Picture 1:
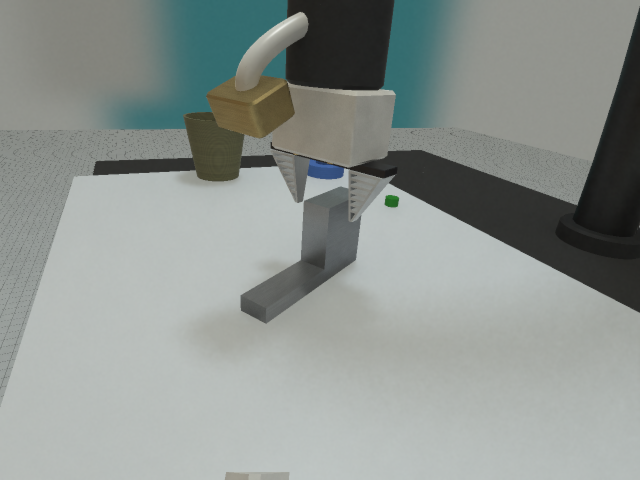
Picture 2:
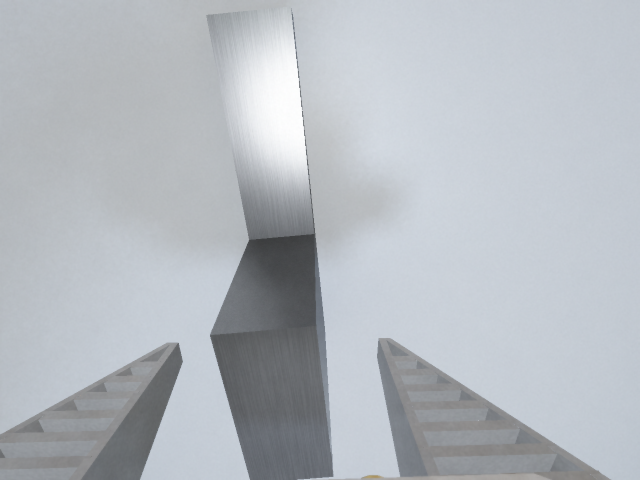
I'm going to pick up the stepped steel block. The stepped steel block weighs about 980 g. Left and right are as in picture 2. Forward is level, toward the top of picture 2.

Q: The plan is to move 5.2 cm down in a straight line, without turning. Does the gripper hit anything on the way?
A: Yes
